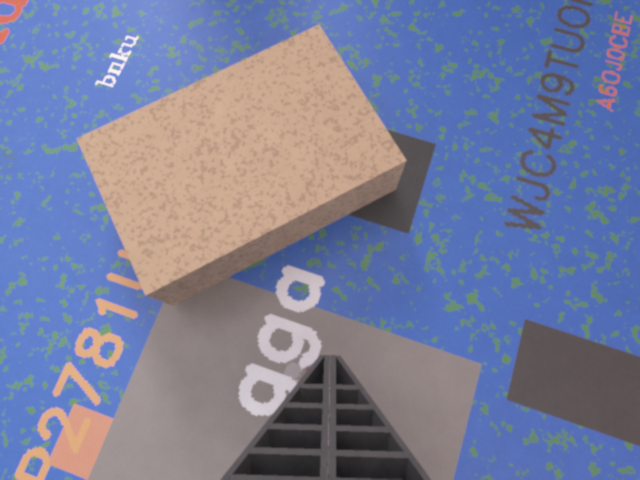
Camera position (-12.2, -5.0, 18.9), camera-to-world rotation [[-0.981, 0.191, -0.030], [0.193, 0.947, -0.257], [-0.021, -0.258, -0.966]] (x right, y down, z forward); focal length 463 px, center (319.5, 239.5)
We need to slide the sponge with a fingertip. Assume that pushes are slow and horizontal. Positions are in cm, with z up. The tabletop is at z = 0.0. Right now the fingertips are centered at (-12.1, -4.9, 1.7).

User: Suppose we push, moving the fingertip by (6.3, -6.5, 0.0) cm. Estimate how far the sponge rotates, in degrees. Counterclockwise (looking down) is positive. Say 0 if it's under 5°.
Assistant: -26

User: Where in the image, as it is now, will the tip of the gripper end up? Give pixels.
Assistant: (138, 232)

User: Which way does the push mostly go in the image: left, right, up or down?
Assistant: left

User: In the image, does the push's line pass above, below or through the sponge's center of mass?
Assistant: Below it

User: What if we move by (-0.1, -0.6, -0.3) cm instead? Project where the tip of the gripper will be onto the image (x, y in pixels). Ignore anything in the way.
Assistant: (330, 350)

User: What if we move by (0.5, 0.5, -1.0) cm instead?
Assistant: (318, 384)
